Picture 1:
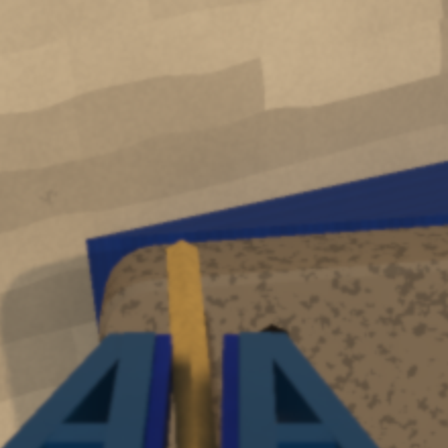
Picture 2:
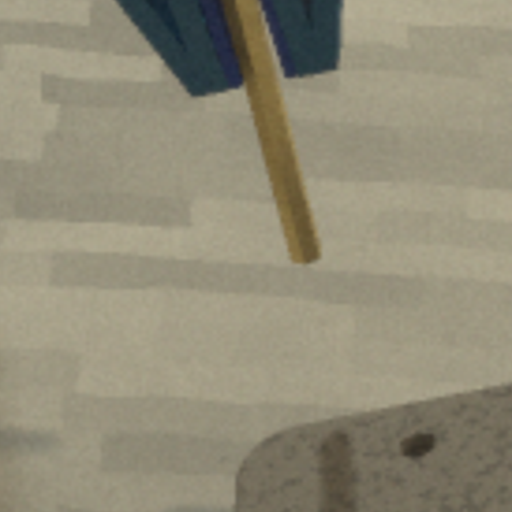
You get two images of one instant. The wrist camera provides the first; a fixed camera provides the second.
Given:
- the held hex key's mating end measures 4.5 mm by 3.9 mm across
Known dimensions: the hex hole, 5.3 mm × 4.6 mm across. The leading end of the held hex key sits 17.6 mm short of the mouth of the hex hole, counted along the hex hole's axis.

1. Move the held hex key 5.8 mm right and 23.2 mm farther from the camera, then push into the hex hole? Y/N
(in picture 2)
No. That move goes the wrong way. Swing the held hex key's rear end 3° left, pivoting on its tip. Roll it 4° counterclockwise, as seen from its rear end. Move the held hex key 5.8 mm right and 23.2 mm closer to the camera. Then slide it straight in.
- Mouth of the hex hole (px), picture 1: (272, 340)
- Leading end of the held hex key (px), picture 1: (182, 255)
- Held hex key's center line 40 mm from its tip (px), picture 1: (193, 414)
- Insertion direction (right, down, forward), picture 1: [-0.01, -0.48, 0.88]
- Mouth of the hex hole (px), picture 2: (417, 445)
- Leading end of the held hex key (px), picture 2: (306, 256)
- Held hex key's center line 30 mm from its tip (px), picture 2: (257, 66)
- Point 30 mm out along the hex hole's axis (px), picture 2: (357, 262)
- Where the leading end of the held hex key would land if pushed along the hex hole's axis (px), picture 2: (341, 358)
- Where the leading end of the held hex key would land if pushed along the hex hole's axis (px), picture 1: (186, 202)
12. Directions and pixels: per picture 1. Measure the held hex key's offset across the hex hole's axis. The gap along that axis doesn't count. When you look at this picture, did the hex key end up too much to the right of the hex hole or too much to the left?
left
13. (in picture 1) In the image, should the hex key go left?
No
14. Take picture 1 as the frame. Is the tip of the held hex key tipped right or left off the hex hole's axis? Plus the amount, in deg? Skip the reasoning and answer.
Left, 4°
